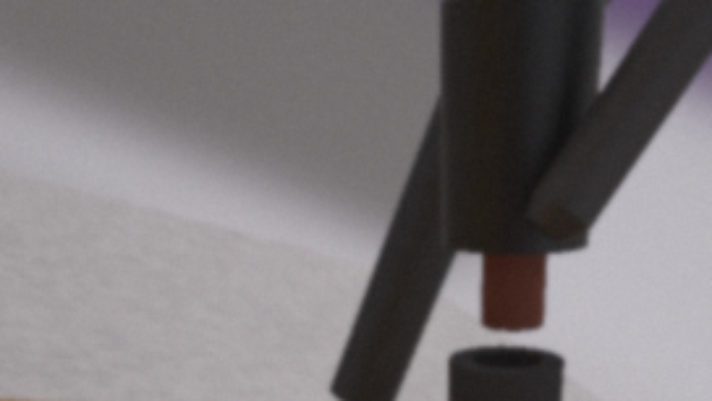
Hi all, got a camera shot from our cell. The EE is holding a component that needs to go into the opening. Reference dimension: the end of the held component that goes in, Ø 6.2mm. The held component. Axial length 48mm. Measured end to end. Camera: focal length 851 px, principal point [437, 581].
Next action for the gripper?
Shift the component 3 mm closer to the camera. Then slide it straight in.
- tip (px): [512, 325]
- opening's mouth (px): [506, 358]
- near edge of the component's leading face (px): [512, 332]
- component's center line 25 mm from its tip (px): [521, 17]
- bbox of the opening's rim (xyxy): [471, 350, 542, 367]
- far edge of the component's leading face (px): [512, 318]
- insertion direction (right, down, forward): [0.00, 0.88, 0.48]
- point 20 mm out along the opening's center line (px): [516, 120]
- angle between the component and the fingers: 36°
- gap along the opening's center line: 3 mm
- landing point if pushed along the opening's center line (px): [511, 351]
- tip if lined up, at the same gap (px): [507, 331]
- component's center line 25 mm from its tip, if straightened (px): [526, 18]
